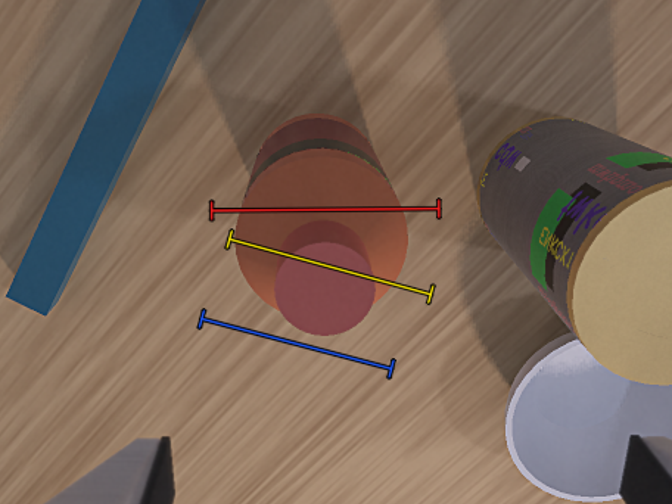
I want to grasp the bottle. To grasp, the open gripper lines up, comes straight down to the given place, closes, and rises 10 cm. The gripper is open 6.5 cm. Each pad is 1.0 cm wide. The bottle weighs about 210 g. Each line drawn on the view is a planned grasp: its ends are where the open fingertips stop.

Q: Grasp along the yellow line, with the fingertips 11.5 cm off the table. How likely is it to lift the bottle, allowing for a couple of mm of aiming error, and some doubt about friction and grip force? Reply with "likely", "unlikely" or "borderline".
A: likely
